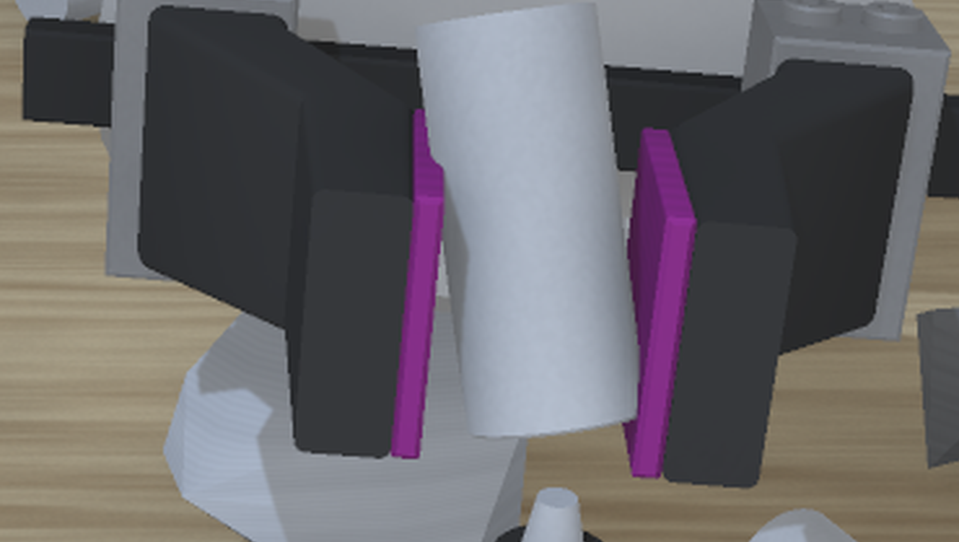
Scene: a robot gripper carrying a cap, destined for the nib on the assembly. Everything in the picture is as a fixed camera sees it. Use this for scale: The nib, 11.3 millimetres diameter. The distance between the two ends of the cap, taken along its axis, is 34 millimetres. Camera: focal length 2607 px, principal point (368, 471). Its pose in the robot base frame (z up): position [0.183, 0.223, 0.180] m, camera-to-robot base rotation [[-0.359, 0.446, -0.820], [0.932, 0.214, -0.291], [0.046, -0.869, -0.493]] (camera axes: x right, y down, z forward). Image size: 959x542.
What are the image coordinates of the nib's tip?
(557, 497)

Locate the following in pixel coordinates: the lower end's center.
(556, 423)

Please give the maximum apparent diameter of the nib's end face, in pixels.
41

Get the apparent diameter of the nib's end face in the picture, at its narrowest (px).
20

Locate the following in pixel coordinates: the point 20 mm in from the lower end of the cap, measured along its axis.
(526, 187)

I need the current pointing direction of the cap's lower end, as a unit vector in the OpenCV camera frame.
[0.13, 0.98, 0.13]

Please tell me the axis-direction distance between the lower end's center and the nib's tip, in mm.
3.1

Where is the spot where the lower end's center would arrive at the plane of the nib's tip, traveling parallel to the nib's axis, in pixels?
(553, 456)

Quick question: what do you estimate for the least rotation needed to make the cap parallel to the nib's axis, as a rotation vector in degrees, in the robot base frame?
[-18, 17, 0]

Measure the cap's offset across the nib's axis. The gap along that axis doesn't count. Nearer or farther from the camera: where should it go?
nearer

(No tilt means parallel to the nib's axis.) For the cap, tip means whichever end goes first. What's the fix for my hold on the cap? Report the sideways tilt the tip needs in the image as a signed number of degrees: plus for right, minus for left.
-12°

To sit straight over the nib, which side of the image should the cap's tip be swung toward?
Left

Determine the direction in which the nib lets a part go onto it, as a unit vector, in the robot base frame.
[0.00, 0.00, -1.00]

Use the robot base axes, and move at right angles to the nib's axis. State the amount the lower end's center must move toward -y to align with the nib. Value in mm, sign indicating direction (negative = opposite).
-2.4

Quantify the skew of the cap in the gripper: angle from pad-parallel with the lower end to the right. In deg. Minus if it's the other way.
12

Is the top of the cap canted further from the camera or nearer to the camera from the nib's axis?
further
